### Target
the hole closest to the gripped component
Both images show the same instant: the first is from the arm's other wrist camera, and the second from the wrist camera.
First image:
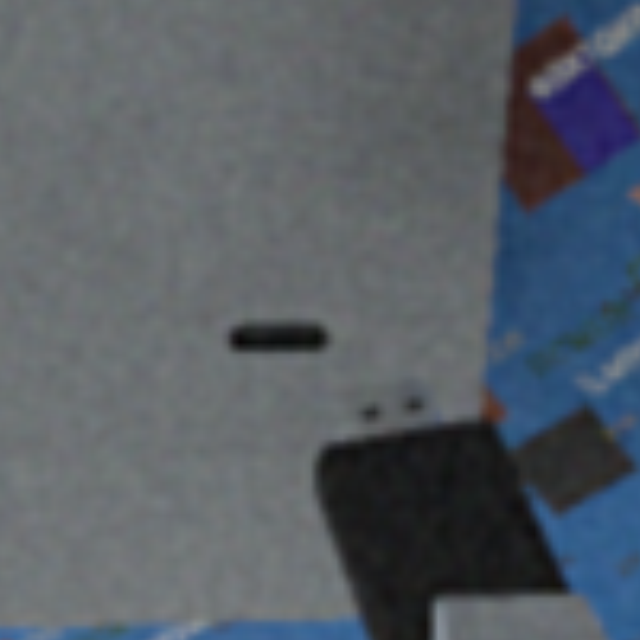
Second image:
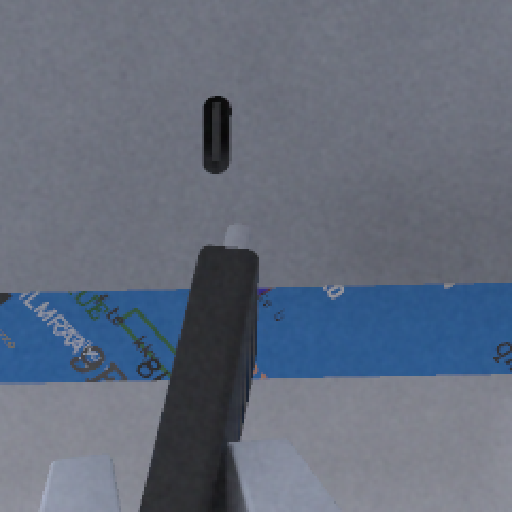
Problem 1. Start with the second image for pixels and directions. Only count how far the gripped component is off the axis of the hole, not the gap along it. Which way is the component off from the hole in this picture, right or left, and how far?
Right, 1.1 mm
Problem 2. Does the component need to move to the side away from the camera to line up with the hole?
No
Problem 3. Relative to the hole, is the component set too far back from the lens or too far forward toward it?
Too far back from the lens, 7.9 mm.
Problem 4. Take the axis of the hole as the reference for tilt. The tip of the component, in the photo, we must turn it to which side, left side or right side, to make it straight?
left
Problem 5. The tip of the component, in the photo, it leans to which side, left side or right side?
right
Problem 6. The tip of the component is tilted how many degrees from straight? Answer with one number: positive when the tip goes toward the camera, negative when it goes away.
+11.4°
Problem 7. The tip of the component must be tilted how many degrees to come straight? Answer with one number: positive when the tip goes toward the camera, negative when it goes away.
-11.4°
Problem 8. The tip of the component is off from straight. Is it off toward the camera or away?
toward
